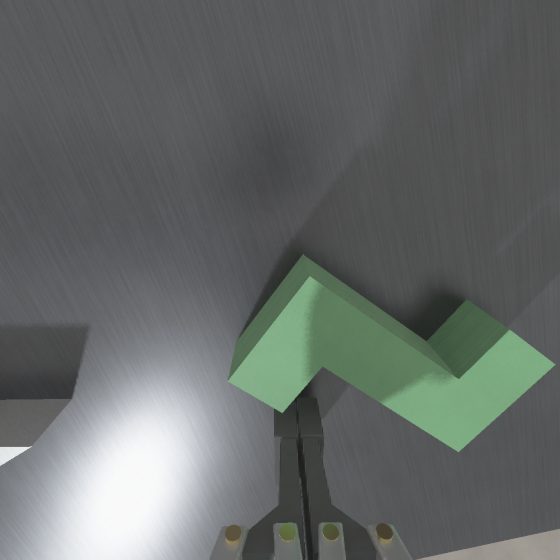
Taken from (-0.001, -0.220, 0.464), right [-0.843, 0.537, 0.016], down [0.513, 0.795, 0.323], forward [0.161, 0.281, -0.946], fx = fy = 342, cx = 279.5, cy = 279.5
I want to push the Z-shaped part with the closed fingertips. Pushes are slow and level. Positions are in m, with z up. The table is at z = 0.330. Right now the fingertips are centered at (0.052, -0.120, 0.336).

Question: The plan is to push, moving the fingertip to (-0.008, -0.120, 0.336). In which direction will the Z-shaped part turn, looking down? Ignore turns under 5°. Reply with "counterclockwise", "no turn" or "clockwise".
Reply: counterclockwise

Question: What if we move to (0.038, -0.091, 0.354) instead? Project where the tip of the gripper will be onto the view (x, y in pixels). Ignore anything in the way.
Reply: (359, 483)

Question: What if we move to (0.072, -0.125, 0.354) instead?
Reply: (249, 464)
